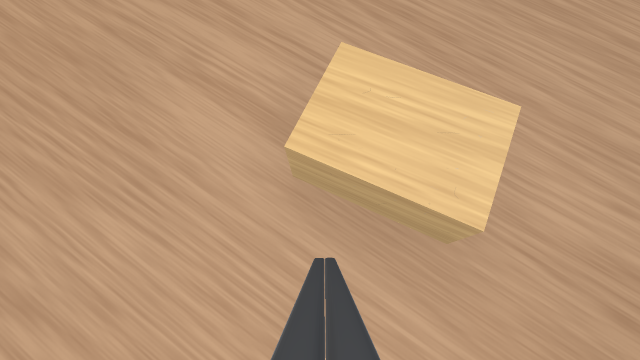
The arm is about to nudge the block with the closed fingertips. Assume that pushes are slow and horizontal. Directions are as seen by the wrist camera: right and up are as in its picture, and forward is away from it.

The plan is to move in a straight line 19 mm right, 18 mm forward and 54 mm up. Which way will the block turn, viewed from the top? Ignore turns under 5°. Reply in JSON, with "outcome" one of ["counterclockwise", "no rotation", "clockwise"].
{"outcome": "clockwise"}

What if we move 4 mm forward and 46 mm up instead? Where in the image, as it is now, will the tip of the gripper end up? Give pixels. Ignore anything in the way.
(324, 134)

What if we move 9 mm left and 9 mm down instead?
(298, 291)

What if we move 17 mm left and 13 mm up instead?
(276, 228)

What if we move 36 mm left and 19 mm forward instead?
(237, 251)
